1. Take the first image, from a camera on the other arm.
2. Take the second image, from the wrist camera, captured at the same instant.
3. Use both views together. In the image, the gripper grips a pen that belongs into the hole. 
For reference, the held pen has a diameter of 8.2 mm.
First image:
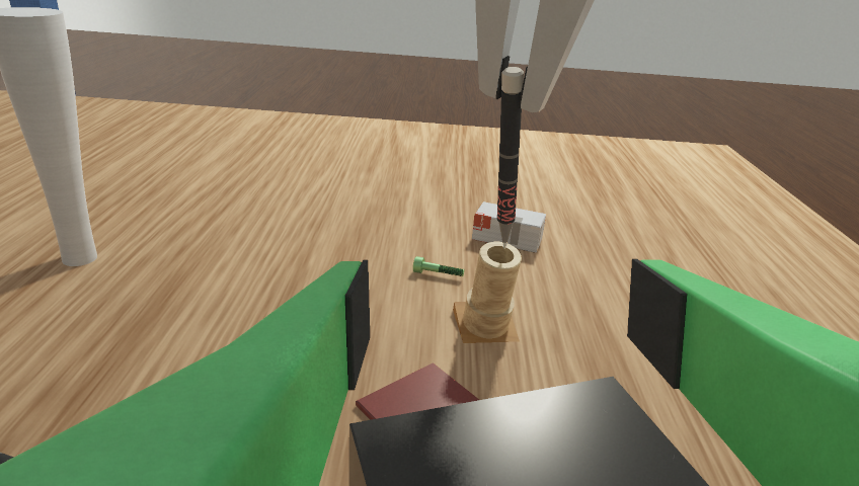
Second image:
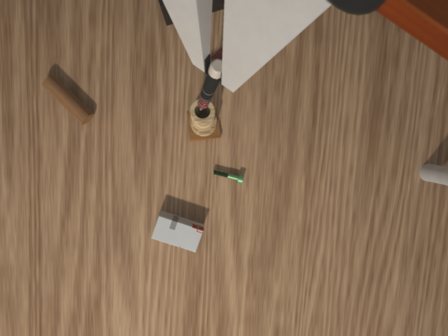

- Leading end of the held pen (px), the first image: (504, 248)
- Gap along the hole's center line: 3.7 mm
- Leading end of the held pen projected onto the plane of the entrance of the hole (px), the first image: (503, 254)

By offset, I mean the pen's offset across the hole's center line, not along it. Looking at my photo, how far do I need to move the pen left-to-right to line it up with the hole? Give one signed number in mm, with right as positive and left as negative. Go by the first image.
-1.3 mm

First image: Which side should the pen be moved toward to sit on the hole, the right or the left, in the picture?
left
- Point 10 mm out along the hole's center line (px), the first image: (504, 238)
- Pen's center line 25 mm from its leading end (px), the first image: (506, 204)
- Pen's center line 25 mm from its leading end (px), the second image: (204, 100)
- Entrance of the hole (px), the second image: (202, 110)
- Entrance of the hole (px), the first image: (500, 254)
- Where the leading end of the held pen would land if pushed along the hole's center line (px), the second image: (200, 110)

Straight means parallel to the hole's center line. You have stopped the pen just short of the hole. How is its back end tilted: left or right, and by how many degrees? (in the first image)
Left, 8°

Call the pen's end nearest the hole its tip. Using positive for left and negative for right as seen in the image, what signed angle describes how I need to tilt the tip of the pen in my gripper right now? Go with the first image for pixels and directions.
8°
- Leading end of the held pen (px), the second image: (200, 109)
